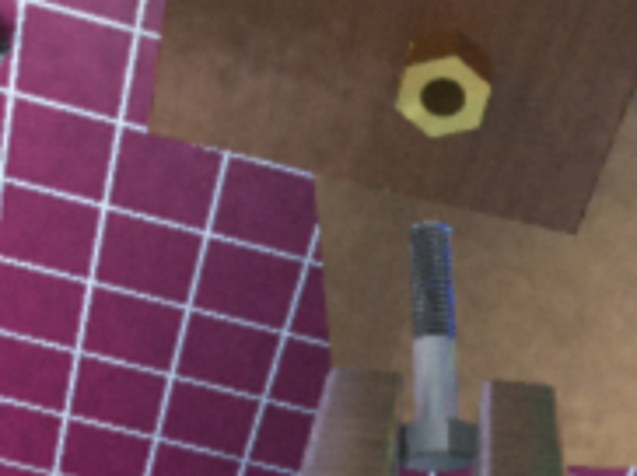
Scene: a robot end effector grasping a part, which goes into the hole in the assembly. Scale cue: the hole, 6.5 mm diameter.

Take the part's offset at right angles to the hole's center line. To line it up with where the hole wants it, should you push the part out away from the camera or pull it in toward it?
Push out
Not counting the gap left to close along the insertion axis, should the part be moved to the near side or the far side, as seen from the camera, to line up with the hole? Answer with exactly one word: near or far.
far
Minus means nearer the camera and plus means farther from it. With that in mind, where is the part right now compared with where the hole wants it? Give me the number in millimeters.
-2 mm
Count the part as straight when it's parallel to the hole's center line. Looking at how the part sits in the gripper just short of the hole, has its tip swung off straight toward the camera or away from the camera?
Its tip has swung 28° toward the camera.
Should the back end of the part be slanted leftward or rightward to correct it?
It should be slanted leftward.
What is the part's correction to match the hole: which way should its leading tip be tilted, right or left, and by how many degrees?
Right, 7 degrees
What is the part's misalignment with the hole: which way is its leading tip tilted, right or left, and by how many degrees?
Left, 7 degrees
